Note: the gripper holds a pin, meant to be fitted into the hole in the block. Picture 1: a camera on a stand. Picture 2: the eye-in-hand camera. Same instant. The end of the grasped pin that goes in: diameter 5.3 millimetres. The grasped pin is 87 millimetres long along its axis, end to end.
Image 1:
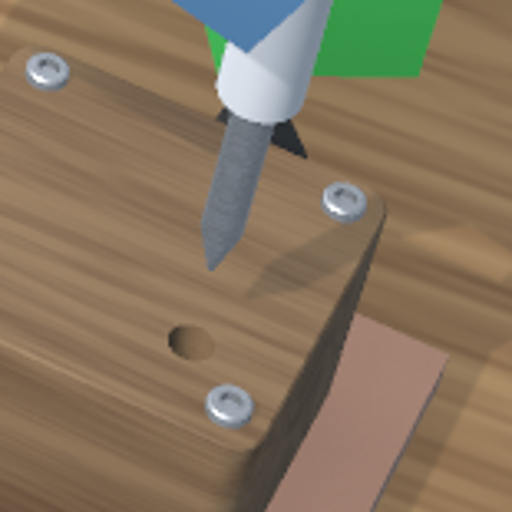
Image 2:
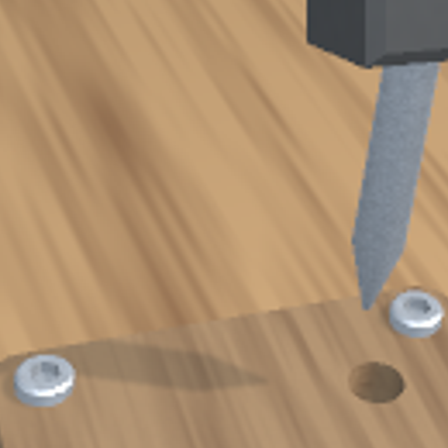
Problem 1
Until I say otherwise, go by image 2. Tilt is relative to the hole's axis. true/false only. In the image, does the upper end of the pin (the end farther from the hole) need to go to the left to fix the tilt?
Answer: true
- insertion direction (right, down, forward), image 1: [-0.07, 0.74, 0.66]
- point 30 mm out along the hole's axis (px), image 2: (414, 139)
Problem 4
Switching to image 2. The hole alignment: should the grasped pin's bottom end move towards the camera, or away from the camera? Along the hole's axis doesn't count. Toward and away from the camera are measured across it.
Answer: away
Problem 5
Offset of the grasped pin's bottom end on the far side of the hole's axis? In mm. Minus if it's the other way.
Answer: -2
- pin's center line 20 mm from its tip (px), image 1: (240, 162)
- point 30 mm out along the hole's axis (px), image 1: (238, 180)
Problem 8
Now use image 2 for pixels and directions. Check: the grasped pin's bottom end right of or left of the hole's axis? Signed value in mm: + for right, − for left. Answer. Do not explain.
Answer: -2
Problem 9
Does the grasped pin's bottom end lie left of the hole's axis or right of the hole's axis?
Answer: left
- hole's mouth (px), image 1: (191, 342)
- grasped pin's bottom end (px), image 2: (366, 308)
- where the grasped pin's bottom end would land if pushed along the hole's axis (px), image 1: (194, 326)
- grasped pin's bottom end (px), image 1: (210, 269)
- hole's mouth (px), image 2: (376, 382)
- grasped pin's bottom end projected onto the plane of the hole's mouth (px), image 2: (353, 392)
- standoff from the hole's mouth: 11 mm
